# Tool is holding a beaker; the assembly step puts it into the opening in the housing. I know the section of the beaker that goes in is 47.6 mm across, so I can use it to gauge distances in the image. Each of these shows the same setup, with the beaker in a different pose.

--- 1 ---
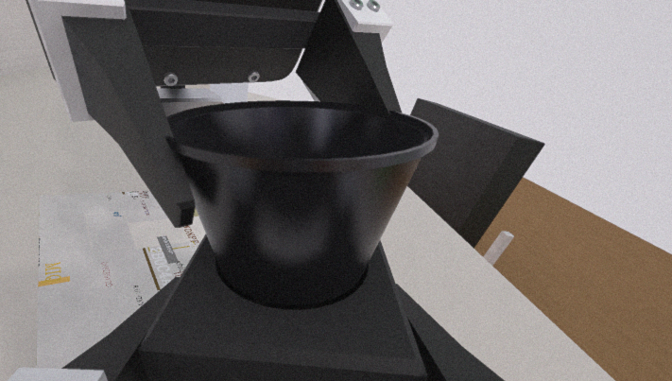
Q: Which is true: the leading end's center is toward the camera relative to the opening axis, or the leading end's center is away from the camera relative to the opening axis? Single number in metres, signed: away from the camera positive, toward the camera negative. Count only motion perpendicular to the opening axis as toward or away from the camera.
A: 0.0000

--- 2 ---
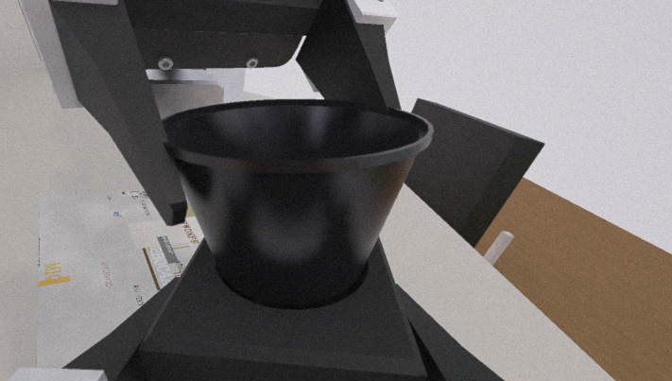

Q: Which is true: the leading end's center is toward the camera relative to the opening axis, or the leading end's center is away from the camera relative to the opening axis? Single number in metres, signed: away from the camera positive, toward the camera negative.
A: 0.0002

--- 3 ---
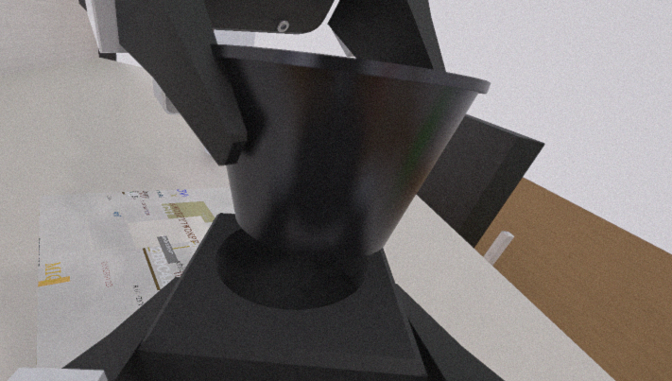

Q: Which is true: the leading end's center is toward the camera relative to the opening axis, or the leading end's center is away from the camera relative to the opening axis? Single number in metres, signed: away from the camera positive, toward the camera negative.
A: 0.0018

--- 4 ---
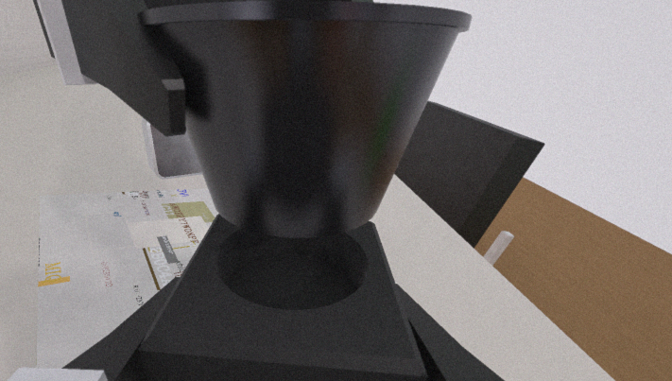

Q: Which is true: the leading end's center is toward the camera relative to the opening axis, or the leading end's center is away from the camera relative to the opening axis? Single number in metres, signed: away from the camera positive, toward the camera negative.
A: -0.0007
